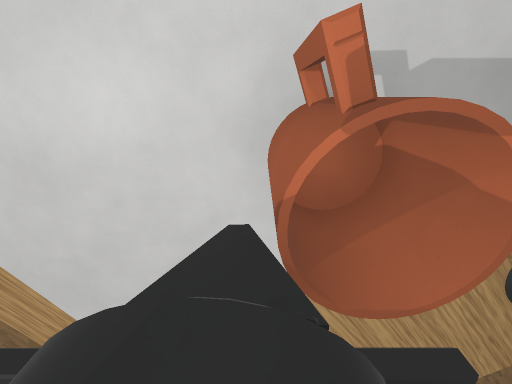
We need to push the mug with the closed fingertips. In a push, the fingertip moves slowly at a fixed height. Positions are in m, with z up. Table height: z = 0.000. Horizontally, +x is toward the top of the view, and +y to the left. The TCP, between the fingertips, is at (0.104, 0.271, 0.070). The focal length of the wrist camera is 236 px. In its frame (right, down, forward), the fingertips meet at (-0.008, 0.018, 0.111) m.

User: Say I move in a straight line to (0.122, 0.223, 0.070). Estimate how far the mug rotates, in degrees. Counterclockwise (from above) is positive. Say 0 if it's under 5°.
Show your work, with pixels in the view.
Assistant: The push goes from (239, 230) to (348, 194).
In the view, it goes mostly right.
The center of mass is at (342, 168). Projected to the push's height, it's at (364, 186).
The push's line passes through the center of mass.
Pushing right, through the center of mass, slides it with almost no turn.
Answer: 0

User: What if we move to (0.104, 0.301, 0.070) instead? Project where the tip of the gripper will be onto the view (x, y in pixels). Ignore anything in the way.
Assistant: (178, 230)

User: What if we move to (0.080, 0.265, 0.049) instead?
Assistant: (254, 247)

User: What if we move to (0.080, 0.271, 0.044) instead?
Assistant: (243, 242)
